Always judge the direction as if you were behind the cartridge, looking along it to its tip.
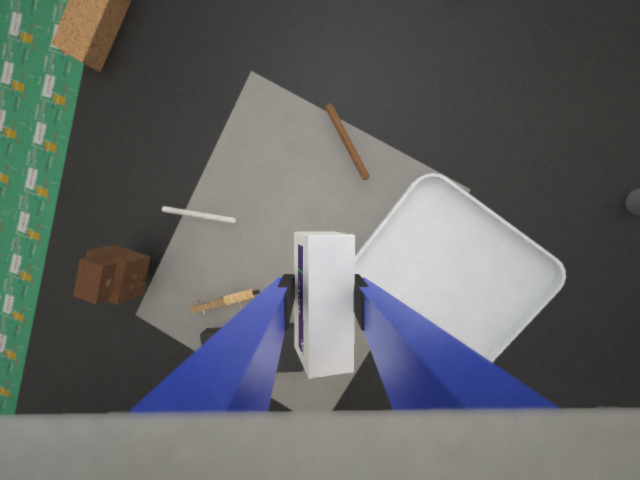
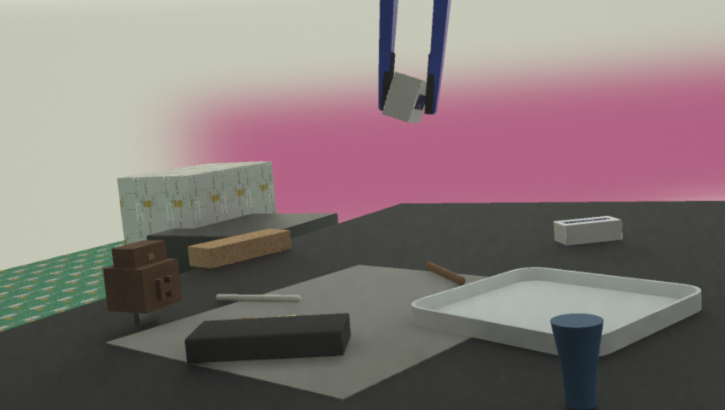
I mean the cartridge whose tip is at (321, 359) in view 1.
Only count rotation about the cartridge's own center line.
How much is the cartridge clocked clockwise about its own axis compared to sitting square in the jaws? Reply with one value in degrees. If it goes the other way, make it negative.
-14
